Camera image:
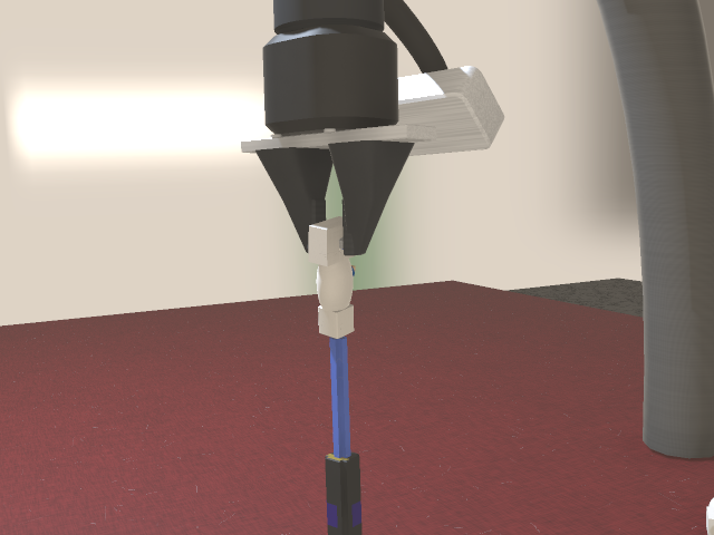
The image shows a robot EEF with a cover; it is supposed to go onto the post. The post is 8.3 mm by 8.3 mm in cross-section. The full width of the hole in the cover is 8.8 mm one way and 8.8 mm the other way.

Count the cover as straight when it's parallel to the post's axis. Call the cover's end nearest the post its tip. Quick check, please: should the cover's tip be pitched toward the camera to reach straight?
Yes
